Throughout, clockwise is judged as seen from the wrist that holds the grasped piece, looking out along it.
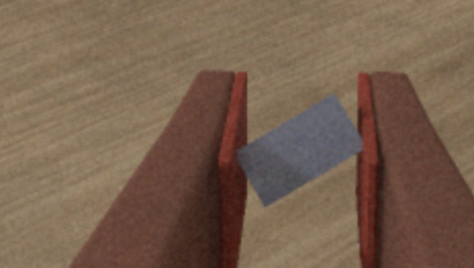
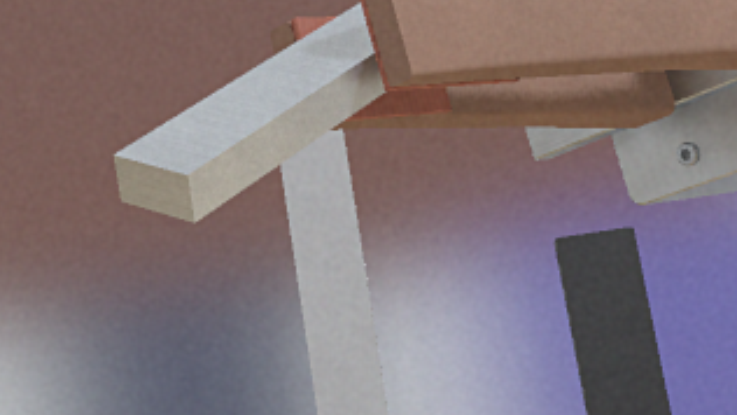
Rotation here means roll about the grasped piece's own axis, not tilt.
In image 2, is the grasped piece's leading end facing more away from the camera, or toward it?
Toward

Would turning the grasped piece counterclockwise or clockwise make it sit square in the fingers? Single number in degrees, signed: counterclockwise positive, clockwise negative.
-31

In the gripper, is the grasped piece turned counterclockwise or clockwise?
Counterclockwise

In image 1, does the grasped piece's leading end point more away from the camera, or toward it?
Away
